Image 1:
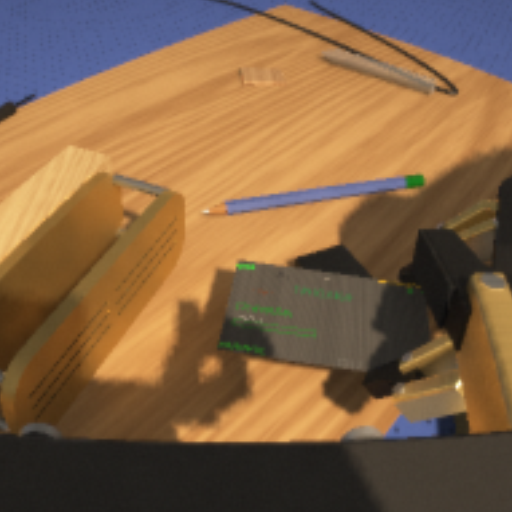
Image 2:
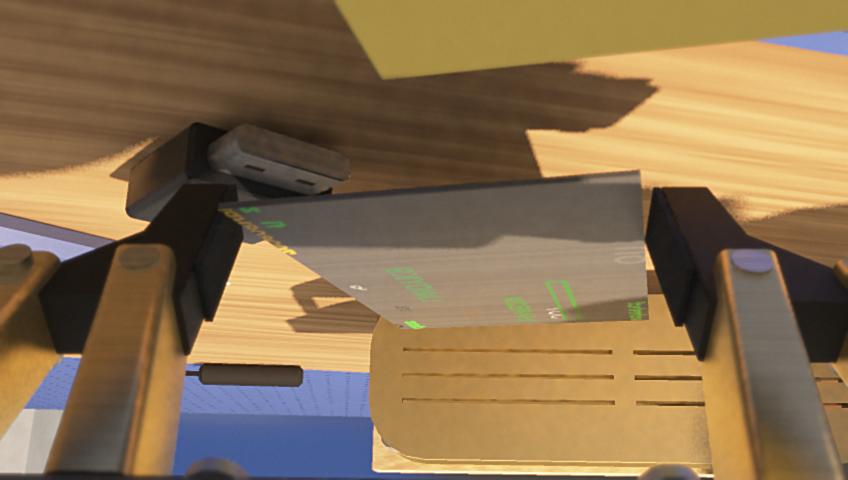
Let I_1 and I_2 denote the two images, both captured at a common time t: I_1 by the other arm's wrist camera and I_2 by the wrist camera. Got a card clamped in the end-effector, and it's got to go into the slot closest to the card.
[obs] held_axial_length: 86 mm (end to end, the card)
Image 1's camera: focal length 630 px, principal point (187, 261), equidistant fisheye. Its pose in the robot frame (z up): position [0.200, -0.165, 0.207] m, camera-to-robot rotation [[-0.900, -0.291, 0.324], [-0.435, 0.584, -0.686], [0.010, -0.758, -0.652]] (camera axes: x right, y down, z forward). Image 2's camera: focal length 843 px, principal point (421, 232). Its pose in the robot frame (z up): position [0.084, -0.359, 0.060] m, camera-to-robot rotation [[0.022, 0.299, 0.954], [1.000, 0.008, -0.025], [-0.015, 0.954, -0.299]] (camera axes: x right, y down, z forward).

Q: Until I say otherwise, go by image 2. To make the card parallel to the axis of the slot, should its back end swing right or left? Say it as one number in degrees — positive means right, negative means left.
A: 14

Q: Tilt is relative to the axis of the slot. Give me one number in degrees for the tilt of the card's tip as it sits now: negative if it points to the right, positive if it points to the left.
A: -14°
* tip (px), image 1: (228, 301)
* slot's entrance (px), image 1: (149, 274)
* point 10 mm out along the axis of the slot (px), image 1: (170, 281)
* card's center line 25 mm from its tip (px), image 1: (287, 310)
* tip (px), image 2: (520, 322)
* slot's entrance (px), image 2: (507, 350)
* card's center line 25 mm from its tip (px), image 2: (500, 297)
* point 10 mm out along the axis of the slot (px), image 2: (510, 344)
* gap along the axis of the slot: 37 mm
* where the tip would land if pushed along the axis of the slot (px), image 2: (507, 351)
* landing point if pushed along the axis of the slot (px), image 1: (149, 274)
